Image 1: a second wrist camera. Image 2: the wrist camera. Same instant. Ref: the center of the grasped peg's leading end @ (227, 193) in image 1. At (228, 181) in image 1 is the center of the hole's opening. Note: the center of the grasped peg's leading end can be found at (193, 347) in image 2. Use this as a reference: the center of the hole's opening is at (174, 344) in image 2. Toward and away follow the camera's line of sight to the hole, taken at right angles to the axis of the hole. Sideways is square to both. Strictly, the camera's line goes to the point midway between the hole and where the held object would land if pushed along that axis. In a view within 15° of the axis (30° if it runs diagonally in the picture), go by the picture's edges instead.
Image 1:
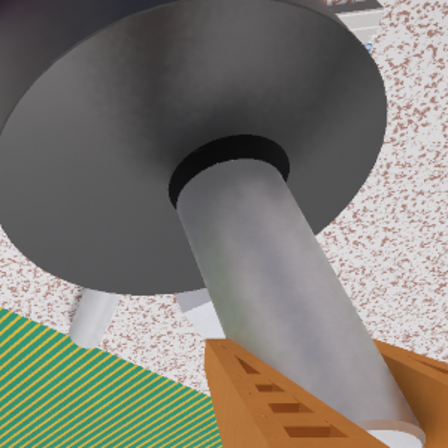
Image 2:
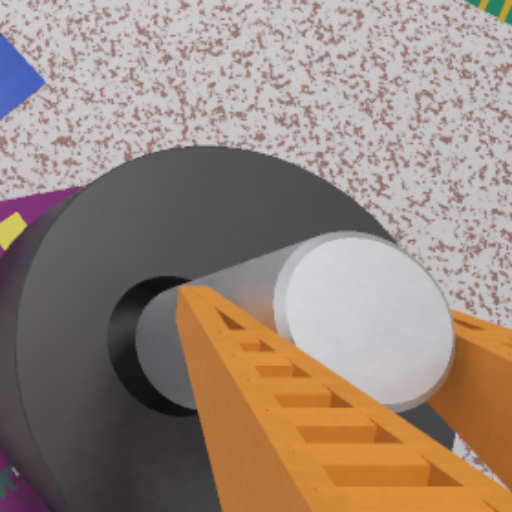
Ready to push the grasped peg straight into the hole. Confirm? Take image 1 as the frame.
No. Tilt the grasped peg's tail end 3° closer to the camera, pivoting on its leading end. Then push it straight in.
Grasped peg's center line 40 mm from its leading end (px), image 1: (323, 400)
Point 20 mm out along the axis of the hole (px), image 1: (268, 262)
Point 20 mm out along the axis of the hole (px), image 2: (229, 343)
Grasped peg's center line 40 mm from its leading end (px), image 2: (326, 325)
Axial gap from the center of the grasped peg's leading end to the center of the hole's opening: 3.8 mm
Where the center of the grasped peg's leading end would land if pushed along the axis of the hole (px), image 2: (184, 347)
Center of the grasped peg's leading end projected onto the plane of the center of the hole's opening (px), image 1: (220, 179)
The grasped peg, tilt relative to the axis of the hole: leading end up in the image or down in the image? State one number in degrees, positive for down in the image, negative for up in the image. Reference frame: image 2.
3
